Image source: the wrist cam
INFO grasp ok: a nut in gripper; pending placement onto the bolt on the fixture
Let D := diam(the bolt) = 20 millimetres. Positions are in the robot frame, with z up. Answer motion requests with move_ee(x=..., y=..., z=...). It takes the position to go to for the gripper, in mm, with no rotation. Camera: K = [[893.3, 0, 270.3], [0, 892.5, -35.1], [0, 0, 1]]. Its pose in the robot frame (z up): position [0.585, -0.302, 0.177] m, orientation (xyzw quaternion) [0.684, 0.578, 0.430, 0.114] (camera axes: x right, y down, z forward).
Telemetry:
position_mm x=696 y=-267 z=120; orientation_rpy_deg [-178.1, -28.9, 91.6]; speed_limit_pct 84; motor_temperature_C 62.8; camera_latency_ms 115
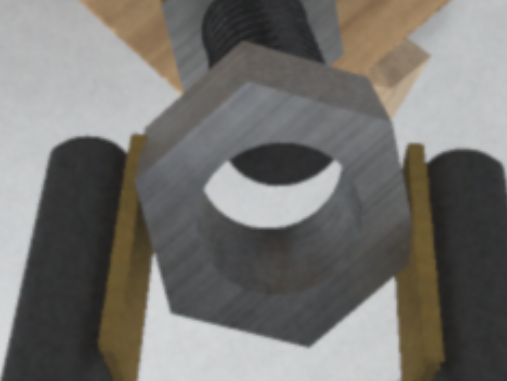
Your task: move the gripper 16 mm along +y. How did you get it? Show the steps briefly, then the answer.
Now at x=696 y=-267 z=120
Move by x=0 y=16 z=0
x: 696 + 0 = 696
y: -267 + 16 = -251
z: 120 + 0 = 120
Answer: move_ee(x=696, y=-251, z=120)
